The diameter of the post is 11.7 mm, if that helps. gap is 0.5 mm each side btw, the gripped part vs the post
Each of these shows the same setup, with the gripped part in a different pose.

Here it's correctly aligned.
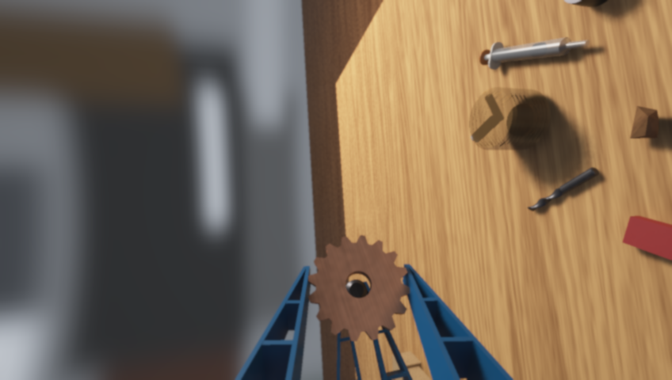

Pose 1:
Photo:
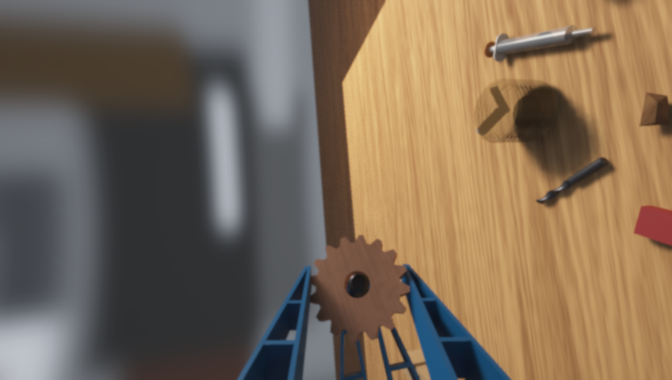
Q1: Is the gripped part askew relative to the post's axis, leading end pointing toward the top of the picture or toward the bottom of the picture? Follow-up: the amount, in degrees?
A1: 0°
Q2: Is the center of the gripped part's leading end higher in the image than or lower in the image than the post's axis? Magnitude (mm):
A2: 4 mm lower
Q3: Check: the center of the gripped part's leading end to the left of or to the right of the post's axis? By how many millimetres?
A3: 0 mm
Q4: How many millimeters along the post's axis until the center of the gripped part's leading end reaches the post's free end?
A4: Can't tell exactly from nearly end-on: about 0 to 13 mm. A side view would help.

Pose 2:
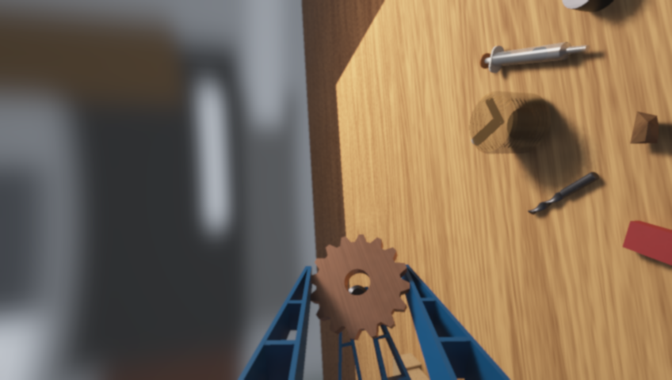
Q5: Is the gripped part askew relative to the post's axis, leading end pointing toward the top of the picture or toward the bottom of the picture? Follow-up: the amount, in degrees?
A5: 5° down
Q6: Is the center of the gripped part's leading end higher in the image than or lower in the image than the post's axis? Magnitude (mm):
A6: 3 mm higher
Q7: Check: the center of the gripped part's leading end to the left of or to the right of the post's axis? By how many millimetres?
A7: 0 mm
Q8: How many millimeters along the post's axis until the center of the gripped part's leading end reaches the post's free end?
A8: Can't tell exactly from nearly end-on: about 0 to 17 mm. A side view would help.
